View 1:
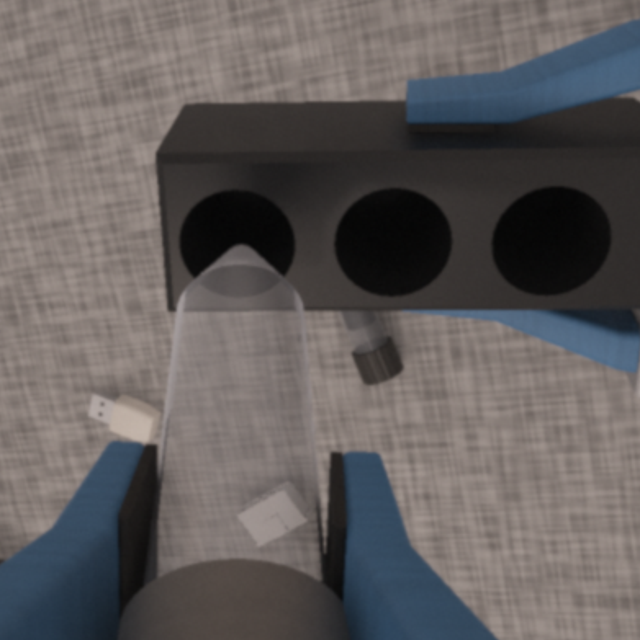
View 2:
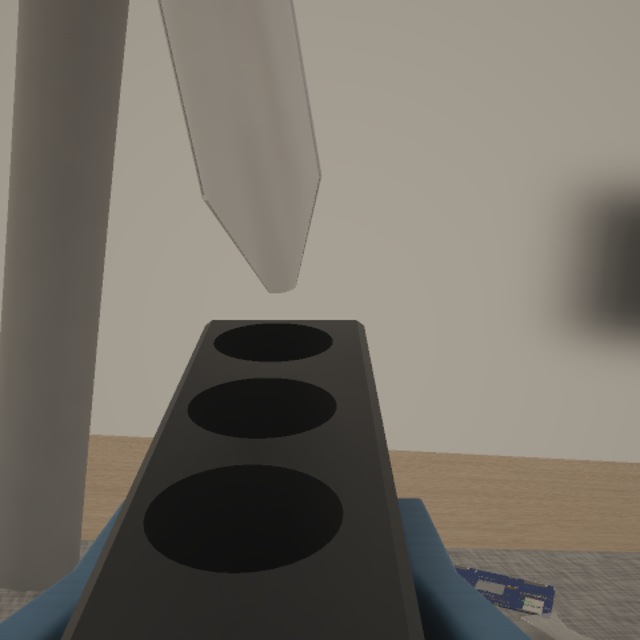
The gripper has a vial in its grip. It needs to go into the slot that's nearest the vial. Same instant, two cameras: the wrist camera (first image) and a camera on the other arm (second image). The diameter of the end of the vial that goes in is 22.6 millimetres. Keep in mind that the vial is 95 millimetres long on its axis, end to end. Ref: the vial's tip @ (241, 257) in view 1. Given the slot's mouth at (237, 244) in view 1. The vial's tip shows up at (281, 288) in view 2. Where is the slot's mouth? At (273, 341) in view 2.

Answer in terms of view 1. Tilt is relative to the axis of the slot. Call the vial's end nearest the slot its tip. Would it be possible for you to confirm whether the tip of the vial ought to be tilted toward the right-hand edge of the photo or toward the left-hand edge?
It ought to be tilted toward the right-hand edge.

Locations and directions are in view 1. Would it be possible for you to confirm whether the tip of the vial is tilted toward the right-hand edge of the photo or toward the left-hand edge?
It is tilted toward the left-hand edge.

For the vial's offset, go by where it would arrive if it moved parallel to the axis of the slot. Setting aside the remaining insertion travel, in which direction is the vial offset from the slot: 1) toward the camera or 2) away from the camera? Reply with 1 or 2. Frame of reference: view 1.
1

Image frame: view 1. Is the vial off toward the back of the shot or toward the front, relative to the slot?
Toward the front

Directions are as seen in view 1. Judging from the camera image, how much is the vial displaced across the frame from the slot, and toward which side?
1.4 mm toward the right

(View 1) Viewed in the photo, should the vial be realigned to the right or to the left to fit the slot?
Left

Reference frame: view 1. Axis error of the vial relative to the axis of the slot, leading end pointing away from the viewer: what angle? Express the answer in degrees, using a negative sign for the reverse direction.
-8

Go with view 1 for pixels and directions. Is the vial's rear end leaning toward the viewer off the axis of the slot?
no
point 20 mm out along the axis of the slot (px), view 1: (228, 284)
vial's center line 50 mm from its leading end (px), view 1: (238, 435)
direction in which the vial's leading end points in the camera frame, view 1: [-0.03, -0.52, 0.85]
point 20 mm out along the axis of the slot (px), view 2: (271, 243)
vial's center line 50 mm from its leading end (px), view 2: (228, 14)
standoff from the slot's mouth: 11.6 mm
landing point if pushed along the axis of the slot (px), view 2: (282, 344)
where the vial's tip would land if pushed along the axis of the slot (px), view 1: (245, 236)
